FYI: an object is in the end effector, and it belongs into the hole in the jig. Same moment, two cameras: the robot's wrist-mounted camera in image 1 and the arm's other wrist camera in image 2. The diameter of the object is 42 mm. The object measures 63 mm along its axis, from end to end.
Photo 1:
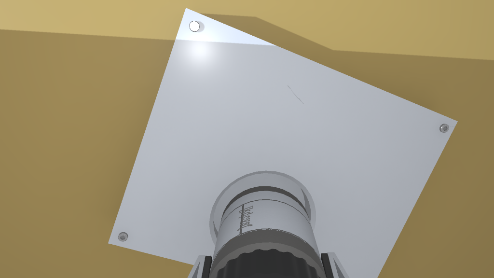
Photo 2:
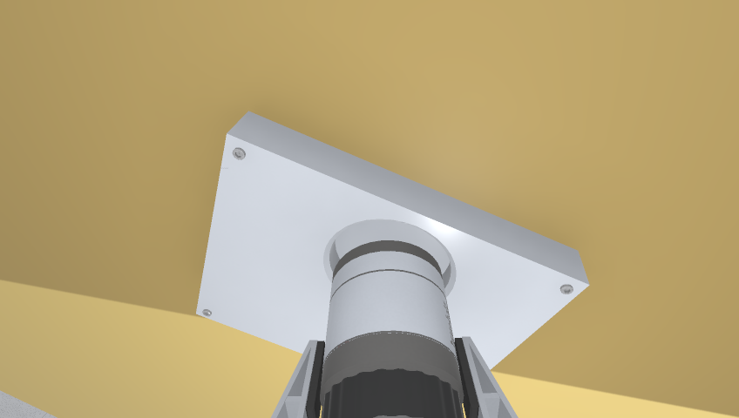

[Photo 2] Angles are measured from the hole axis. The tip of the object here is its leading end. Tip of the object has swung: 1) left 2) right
1
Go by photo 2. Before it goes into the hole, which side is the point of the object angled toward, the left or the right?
It's angled toward the left.
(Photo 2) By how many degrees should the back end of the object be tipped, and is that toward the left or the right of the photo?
9.3°, toward the left.
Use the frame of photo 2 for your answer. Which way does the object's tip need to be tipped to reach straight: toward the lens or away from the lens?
Toward the lens, by 1.5°.
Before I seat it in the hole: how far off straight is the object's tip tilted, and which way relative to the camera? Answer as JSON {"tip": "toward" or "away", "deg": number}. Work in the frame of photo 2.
{"tip": "away", "deg": 1.5}
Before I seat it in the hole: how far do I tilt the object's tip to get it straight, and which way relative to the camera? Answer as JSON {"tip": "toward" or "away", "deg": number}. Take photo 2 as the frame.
{"tip": "toward", "deg": 1.5}
